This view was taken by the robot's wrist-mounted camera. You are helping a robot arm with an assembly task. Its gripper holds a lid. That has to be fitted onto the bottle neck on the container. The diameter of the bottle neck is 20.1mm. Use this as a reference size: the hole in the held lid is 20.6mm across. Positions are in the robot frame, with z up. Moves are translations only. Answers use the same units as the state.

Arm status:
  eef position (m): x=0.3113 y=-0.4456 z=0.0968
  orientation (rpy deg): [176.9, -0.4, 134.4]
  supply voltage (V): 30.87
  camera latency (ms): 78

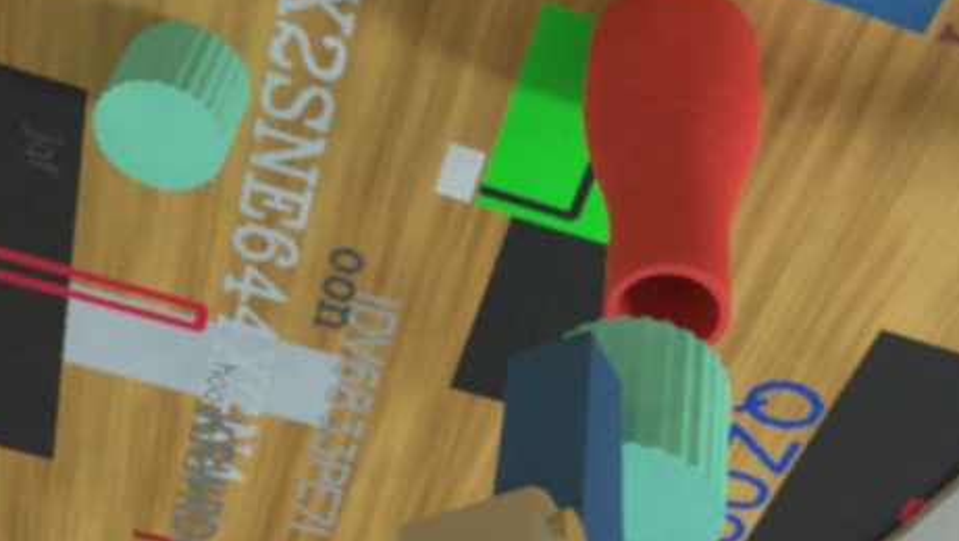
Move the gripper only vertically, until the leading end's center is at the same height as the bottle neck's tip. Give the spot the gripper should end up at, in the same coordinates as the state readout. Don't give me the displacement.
x=0.3113 y=-0.4456 z=0.0605
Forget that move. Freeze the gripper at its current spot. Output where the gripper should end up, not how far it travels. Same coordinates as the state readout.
x=0.3113 y=-0.4456 z=0.0968
